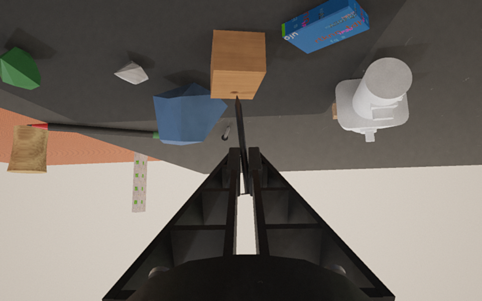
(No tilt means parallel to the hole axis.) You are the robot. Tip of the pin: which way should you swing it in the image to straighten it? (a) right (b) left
a
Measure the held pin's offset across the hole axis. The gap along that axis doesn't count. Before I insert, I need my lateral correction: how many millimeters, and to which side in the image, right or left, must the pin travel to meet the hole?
1 mm, left
